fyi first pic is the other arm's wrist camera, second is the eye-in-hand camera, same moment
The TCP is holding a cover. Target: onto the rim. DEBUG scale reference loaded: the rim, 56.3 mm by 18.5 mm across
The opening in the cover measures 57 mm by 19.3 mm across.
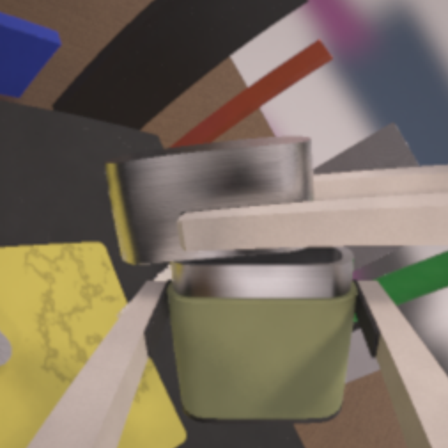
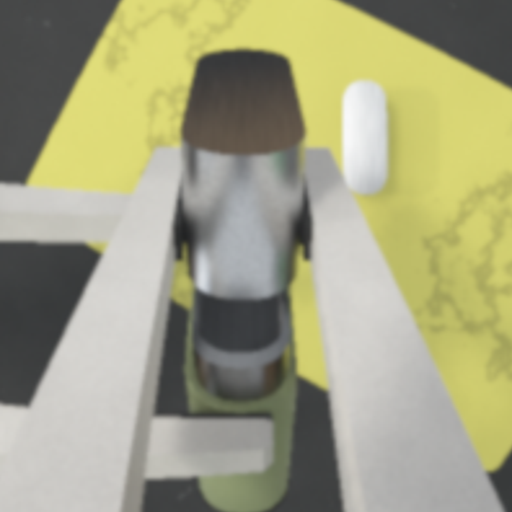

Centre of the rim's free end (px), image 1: [262, 253]
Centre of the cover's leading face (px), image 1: [217, 244]
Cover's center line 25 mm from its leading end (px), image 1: [207, 163]
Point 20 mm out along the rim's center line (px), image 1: [262, 188]
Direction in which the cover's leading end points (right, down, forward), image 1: [0.08, 0.90, 0.43]
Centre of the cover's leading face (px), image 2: [242, 214]
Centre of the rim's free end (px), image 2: [240, 263]
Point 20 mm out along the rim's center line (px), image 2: [239, 184]
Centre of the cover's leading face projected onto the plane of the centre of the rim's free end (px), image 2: [243, 223]
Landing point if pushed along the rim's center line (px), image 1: [217, 252]
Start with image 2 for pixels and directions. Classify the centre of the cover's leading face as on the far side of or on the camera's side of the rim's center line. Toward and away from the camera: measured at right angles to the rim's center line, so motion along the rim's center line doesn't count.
Far side
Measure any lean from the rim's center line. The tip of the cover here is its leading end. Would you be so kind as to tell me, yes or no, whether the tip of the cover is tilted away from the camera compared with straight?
No
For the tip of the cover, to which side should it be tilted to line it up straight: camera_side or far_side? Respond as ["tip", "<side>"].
["tip", "far_side"]
